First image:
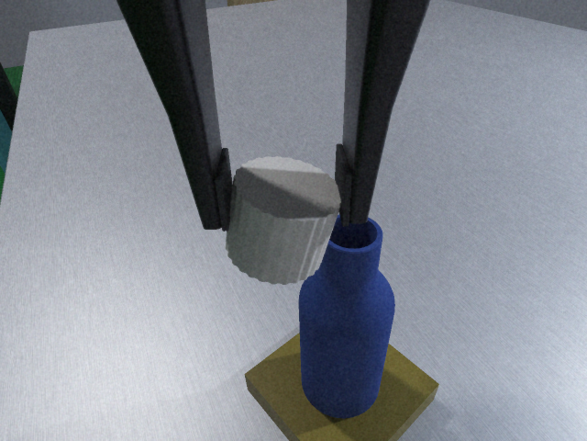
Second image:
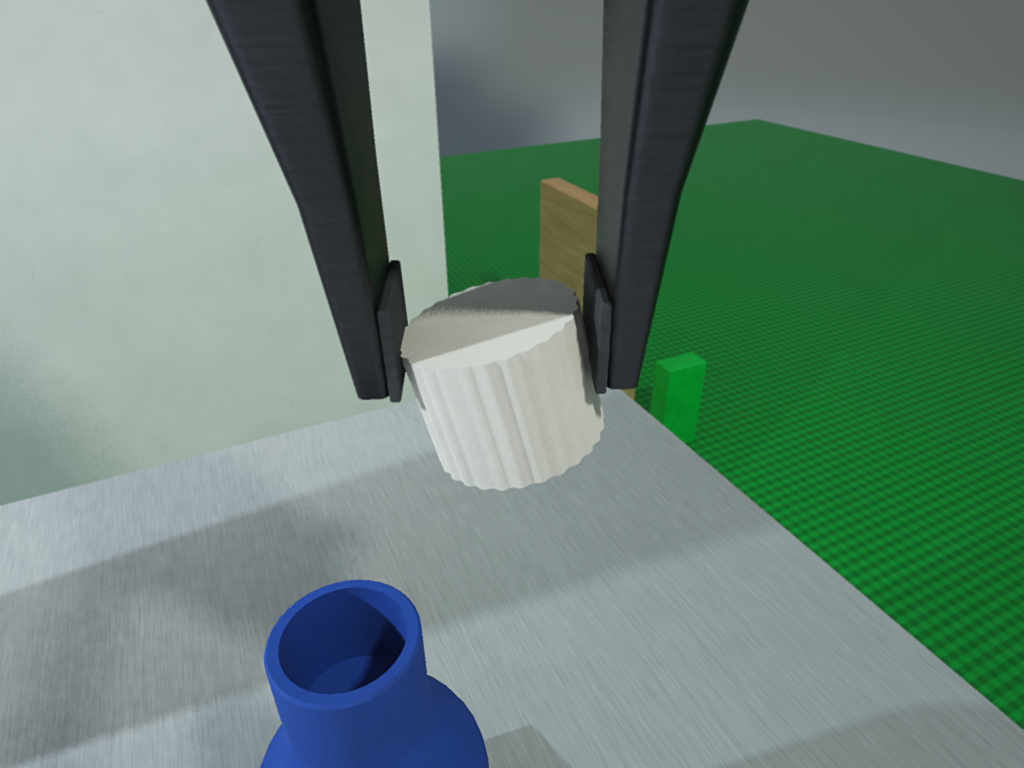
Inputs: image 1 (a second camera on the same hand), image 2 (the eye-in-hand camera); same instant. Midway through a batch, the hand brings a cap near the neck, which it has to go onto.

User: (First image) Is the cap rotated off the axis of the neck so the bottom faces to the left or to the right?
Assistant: Left
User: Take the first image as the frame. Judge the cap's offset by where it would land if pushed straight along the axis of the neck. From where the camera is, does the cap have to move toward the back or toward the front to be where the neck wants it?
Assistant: back
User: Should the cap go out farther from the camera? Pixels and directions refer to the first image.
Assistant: Yes
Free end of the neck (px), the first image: [351, 231]
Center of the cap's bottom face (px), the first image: [274, 247]
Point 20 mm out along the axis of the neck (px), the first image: [355, 186]
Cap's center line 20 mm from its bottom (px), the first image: [287, 191]
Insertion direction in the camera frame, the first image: [0.03, 0.78, 0.62]
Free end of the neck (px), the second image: [343, 636]
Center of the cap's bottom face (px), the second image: [520, 433]
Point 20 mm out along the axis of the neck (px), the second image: [323, 538]
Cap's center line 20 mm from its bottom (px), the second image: [490, 330]
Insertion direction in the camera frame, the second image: [0.01, 0.85, 0.52]
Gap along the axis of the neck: 17.6 mm
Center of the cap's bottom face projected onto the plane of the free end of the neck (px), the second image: [520, 511]
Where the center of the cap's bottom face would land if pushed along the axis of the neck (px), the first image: [277, 288]
